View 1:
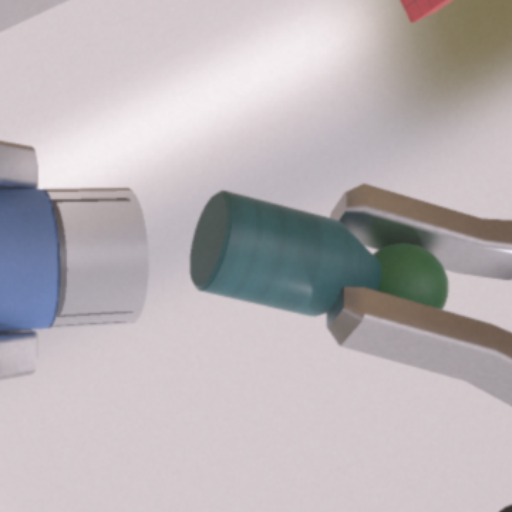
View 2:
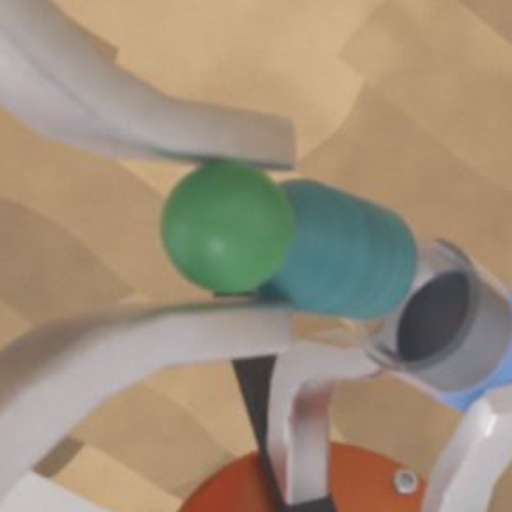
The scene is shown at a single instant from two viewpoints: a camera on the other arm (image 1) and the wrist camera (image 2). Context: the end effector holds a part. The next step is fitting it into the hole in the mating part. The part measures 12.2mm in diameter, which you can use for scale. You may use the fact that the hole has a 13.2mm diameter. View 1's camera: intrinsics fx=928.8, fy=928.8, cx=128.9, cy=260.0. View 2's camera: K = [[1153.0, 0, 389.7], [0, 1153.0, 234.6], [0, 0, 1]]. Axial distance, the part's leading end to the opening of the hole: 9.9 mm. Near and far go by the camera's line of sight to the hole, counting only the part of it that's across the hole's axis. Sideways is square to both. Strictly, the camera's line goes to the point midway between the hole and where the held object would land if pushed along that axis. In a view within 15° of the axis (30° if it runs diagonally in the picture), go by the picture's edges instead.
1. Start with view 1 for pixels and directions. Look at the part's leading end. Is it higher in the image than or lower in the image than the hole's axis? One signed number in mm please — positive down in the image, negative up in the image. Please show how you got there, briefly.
Leading end at (207, 239), hole at (127, 255)
Gap along the axis ≈ 9.9 mm
Pushed straight in, it lands at (127, 242)
Its miss has a component of 13.1 px up in the image
Scale that way ≈ 8.71 px/mm
Offset = 13.1 / 8.71 = 1.5 mm
=> -1.5
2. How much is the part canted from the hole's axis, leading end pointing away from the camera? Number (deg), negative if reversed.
3
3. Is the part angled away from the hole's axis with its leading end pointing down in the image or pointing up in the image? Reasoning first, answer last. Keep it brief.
Leading end at (207, 239)
30 mm back along its center line: (427, 293)
If it were straight, that would be at (426, 232)
The difference has a component of 61.1 px down in the image
At about 7.9 px/mm, that's 61.1 / 7.9 = 7.7 mm
Its back end leans asin(7.7 / 30) = 15° that way, so its leading end points up in the image
=> up
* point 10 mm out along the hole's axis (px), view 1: (208, 252)
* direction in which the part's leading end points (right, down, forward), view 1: [-0.94, -0.22, -0.24]
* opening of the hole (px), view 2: (415, 303)
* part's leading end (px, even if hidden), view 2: (365, 261)
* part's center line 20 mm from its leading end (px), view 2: (266, 236)
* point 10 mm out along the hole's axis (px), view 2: (370, 272)
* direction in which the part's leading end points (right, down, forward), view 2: [0.41, 0.13, 0.90]
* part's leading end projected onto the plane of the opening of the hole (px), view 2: (409, 293)
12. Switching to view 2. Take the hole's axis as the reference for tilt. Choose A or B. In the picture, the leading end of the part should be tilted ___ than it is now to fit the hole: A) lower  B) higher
A
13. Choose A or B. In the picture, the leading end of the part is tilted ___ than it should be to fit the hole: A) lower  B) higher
B
